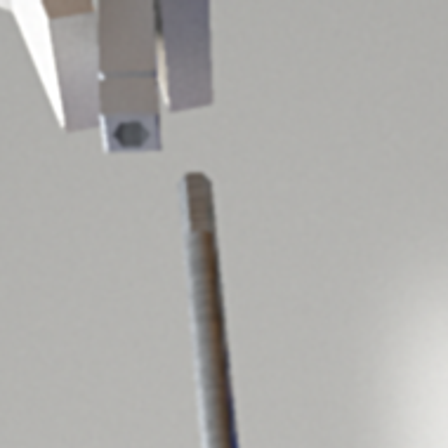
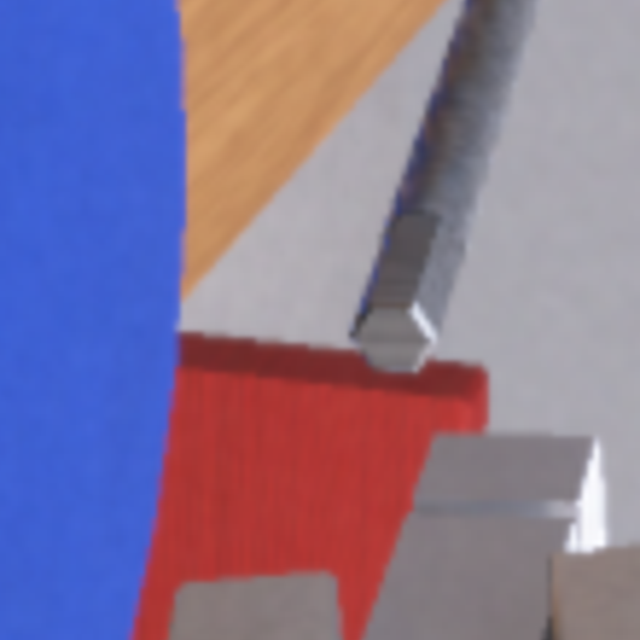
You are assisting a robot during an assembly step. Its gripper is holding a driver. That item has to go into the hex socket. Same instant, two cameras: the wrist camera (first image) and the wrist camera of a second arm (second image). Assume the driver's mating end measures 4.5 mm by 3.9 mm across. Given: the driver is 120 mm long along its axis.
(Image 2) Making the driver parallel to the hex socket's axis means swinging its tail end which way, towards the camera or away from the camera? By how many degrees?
1° towards
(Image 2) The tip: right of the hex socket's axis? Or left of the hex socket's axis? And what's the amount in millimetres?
8.4 mm left
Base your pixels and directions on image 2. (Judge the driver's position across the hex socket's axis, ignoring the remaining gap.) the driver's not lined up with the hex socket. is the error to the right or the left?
to the left
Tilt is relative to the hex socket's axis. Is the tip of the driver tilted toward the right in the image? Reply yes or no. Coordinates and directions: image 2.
yes
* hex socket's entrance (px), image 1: (131, 134)
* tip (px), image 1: (194, 181)
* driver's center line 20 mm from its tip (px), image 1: (206, 305)
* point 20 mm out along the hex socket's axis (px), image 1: (135, 253)
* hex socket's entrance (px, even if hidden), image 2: (522, 494)
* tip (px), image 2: (392, 339)
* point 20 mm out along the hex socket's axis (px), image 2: (582, 298)
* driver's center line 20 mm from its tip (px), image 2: (449, 166)
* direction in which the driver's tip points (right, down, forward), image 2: [-0.11, 0.47, -0.87]
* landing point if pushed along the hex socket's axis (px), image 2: (350, 446)
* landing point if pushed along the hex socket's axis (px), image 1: (191, 119)
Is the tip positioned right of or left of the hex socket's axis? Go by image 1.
right
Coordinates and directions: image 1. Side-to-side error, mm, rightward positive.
8.0 mm
